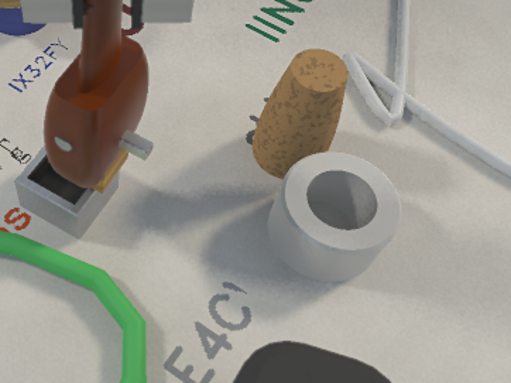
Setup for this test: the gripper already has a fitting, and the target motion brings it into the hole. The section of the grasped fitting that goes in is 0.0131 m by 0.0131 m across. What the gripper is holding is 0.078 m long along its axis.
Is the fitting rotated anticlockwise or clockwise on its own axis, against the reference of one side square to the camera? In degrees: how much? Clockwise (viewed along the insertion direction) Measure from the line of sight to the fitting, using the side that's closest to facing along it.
29 degrees clockwise
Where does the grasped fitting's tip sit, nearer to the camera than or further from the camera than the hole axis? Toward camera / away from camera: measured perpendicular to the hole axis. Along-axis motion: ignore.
Nearer
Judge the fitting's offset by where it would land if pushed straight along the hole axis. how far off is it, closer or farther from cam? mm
closer, 3 mm
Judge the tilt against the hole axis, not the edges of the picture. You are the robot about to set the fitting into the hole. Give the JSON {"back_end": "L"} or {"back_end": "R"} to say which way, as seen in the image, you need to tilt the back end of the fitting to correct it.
{"back_end": "L"}
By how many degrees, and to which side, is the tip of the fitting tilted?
3° to the left
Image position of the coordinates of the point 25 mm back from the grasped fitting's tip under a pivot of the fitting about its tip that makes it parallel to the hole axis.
(91, 106)
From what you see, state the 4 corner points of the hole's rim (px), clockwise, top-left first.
(60, 140), (104, 163), (74, 202), (29, 177)
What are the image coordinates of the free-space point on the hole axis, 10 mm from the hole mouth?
(64, 149)
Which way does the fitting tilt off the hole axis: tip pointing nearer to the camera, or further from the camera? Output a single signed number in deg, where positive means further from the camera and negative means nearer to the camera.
1
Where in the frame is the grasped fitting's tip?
(93, 165)
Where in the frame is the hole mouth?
(67, 170)
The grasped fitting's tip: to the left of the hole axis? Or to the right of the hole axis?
Right
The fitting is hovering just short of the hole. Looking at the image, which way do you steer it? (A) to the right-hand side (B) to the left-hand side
B
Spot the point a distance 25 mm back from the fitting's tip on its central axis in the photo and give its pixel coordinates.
(97, 107)
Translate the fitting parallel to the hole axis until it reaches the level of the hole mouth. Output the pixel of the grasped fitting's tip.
(94, 177)
